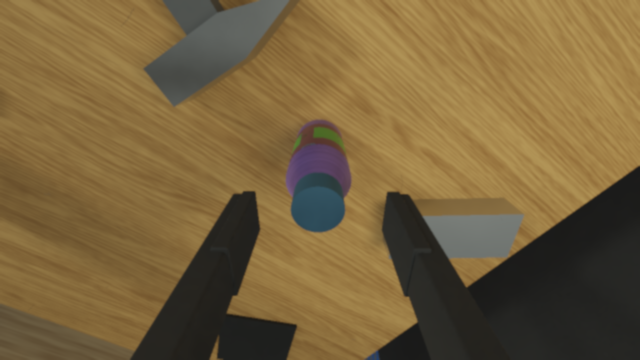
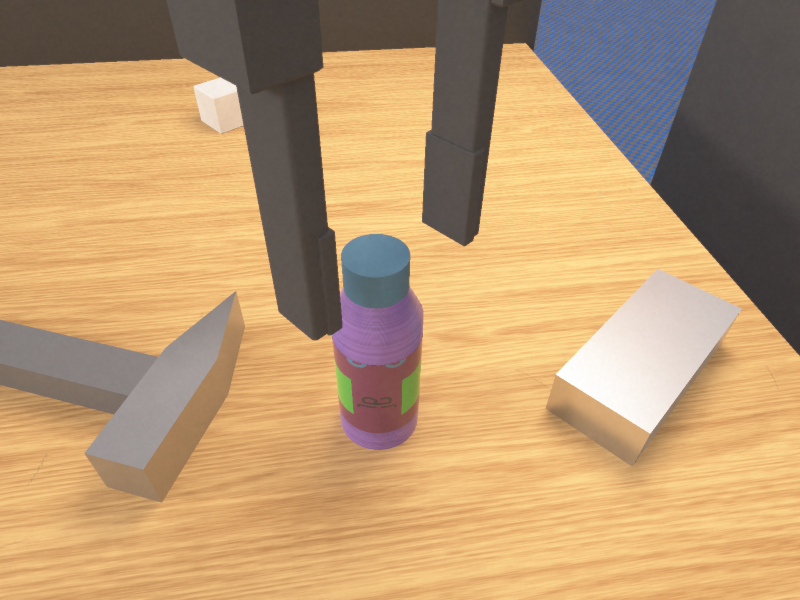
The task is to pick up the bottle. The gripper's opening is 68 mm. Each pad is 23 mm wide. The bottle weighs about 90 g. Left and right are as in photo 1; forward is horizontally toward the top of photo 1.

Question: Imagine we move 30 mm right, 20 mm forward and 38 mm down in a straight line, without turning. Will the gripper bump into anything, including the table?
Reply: Yes.
